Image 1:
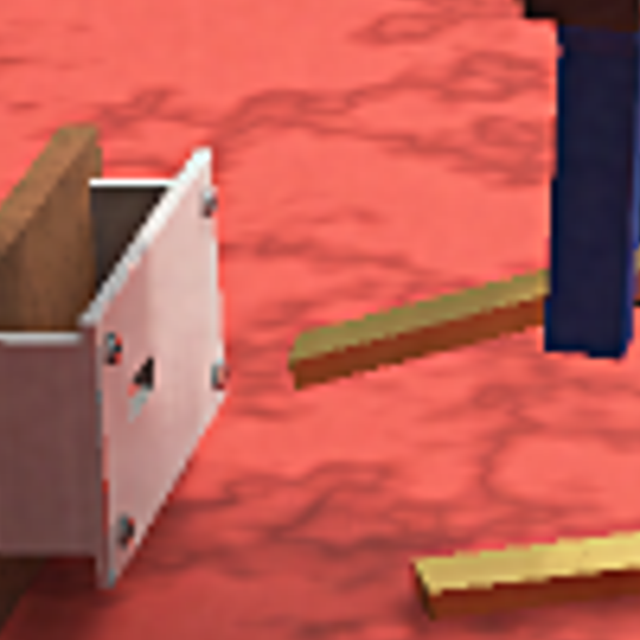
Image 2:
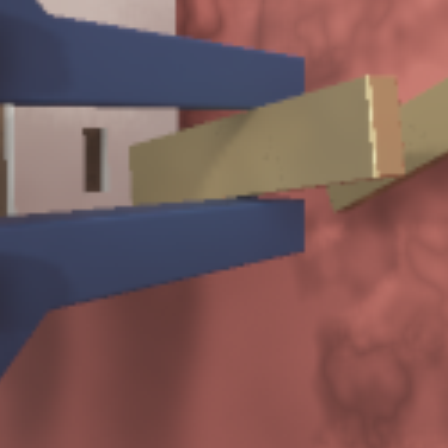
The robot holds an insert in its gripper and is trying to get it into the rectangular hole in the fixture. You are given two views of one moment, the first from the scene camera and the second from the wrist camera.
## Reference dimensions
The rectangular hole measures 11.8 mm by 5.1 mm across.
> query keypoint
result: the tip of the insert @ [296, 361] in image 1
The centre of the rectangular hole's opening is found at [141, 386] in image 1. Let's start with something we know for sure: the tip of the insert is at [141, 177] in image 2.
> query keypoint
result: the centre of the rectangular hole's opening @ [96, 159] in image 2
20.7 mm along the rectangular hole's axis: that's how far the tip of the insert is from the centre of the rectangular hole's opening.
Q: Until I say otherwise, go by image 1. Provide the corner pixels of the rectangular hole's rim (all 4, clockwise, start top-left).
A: [151, 351], [153, 388], [132, 423], [129, 384]
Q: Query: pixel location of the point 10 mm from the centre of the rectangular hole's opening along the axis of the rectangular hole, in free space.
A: [219, 389]
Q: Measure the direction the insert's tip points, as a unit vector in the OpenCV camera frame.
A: [-0.95, 0.24, 0.19]
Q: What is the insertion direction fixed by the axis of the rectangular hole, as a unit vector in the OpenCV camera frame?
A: [-0.98, -0.03, 0.17]
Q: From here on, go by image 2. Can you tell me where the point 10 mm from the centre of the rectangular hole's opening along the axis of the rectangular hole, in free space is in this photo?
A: [128, 159]
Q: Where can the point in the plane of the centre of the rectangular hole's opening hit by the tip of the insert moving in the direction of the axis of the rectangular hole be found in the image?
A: [71, 177]
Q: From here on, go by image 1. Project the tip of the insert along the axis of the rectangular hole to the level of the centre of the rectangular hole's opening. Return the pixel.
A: [133, 357]
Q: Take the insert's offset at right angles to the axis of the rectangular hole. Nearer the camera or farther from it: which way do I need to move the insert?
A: Farther from it.
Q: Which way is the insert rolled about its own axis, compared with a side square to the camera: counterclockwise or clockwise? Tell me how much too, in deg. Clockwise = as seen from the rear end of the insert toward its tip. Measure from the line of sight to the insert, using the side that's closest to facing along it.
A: Can't tell exactly from this view: probably between 8 deg counterclockwise and 43 deg counterclockwise. I'd look again from closer, or from another side.
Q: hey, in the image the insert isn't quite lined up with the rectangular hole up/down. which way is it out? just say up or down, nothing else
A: up
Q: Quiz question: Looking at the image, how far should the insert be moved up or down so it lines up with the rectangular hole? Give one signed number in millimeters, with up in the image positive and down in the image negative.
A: -3.6 mm
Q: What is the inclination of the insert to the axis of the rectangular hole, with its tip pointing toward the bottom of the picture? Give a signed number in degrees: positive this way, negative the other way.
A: 16
